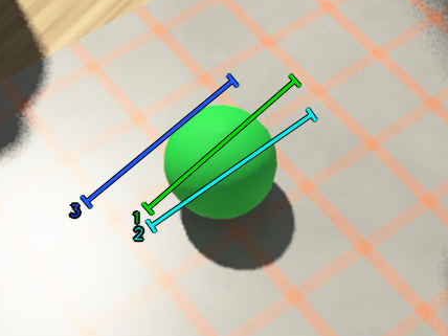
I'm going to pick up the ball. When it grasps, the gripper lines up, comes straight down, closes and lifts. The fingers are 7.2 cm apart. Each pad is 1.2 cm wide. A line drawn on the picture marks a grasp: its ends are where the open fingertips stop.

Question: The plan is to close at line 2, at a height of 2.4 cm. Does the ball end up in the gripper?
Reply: Yes
